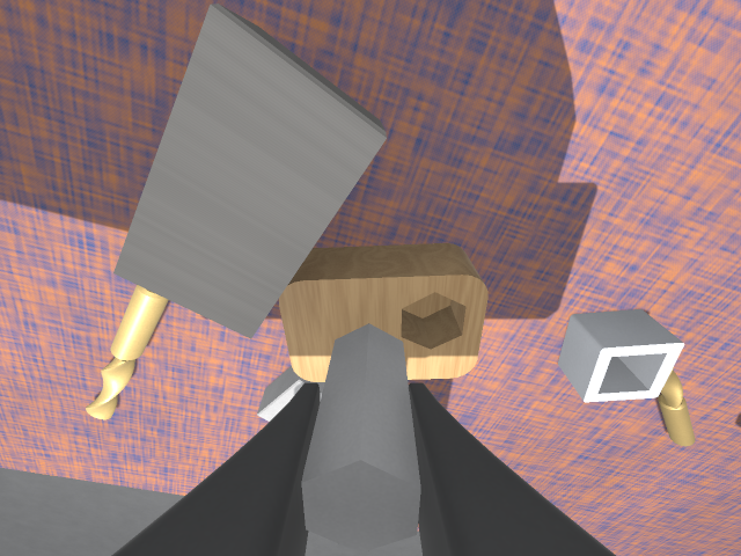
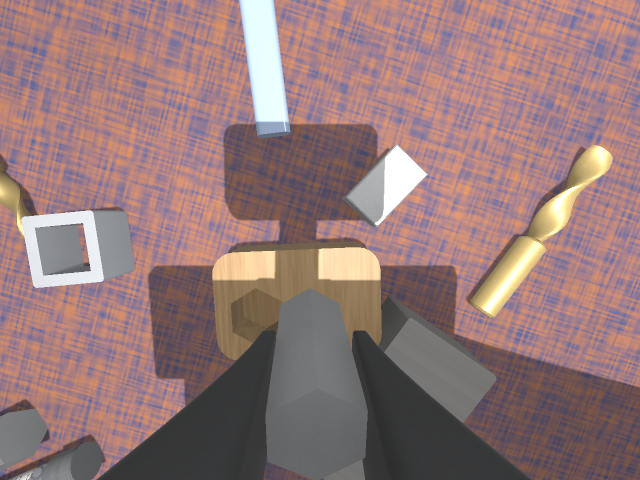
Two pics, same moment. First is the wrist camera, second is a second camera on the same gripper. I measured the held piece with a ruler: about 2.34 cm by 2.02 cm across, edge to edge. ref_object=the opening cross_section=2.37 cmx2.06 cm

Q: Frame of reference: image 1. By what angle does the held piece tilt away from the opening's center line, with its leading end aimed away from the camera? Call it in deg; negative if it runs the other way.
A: +10
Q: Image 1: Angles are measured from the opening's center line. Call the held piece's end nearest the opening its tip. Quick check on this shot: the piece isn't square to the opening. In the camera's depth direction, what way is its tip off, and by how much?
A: Away from the camera, 10°
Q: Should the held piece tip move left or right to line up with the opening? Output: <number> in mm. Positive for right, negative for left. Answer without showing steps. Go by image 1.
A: +21.6
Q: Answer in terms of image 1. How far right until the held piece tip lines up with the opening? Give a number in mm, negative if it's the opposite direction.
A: +21.6
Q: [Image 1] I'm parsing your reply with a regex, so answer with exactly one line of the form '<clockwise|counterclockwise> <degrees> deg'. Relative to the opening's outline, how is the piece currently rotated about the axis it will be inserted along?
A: clockwise 2 deg
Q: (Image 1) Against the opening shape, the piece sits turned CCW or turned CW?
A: CW
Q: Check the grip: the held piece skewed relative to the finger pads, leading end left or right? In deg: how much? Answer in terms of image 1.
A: 3° right
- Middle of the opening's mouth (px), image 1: (432, 322)
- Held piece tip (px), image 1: (368, 357)
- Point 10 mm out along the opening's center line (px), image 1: (438, 342)
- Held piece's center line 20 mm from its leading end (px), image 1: (366, 404)
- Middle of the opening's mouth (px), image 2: (257, 317)
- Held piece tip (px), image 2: (310, 318)
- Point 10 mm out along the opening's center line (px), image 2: (252, 327)
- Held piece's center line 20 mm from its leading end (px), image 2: (312, 354)
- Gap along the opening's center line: 12.0 mm
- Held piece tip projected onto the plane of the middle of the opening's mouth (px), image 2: (310, 307)
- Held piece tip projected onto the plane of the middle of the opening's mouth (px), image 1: (368, 331)
